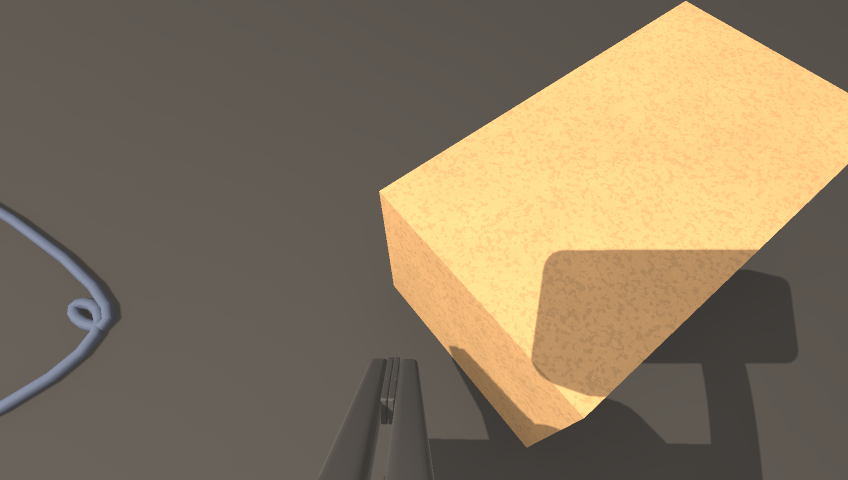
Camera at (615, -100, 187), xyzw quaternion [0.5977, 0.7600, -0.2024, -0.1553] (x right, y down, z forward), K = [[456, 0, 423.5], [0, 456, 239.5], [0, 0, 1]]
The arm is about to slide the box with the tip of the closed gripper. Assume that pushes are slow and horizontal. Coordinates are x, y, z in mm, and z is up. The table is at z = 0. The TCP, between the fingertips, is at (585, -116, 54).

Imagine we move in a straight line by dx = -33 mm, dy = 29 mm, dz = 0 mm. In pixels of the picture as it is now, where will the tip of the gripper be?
(512, 286)

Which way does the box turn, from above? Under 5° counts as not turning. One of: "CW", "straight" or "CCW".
straight

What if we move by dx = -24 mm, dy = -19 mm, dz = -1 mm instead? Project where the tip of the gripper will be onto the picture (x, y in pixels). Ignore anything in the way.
(357, 283)

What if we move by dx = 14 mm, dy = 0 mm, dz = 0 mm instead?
(380, 416)
